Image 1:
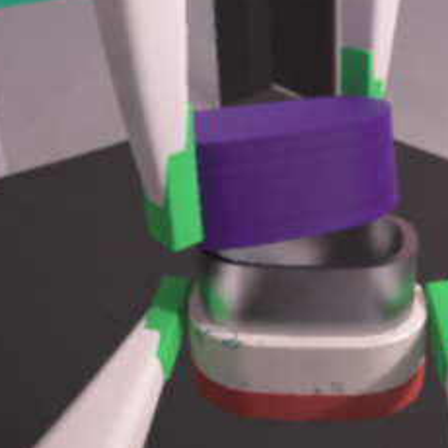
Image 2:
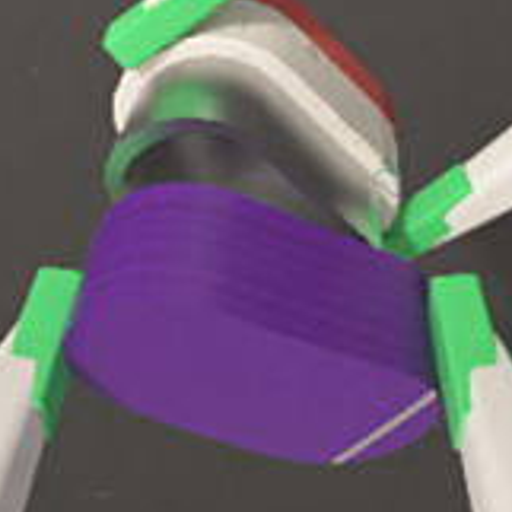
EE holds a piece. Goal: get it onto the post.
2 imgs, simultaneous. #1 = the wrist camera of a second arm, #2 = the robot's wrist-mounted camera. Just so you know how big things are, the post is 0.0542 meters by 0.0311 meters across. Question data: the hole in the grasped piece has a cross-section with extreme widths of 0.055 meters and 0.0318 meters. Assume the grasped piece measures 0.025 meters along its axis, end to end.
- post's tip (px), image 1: (305, 237)

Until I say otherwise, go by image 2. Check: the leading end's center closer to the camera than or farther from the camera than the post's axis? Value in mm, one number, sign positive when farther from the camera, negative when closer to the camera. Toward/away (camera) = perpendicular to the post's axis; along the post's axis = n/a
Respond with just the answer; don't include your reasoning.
+3.9

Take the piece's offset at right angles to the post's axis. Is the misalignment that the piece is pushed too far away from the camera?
Yes
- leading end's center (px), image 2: (264, 278)
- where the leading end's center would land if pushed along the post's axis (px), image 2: (267, 251)
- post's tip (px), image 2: (245, 232)

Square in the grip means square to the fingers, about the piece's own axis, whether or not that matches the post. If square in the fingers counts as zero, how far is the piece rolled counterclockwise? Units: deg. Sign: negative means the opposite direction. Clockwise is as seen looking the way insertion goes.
-30
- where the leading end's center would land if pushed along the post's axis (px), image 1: (282, 236)
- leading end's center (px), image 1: (281, 212)
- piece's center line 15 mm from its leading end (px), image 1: (275, 155)
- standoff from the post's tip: 7.1 mm

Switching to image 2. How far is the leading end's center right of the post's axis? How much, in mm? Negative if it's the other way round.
+4.2

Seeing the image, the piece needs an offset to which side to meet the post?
The left

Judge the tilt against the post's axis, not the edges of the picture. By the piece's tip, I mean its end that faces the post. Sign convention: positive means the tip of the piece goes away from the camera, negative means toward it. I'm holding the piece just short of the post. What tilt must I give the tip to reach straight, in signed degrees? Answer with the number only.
6
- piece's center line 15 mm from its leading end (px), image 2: (257, 346)
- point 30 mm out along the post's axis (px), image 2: (223, 357)

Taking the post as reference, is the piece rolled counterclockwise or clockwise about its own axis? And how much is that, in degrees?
20° counterclockwise
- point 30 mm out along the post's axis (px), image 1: (304, 126)

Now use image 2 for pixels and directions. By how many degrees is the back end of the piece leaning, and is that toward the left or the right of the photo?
2°, toward the right.

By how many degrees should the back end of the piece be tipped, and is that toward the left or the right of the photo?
2°, toward the left.

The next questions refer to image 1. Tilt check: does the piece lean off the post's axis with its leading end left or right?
right

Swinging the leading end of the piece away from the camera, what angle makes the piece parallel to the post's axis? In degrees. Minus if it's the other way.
+3

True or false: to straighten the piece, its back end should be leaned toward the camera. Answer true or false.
true
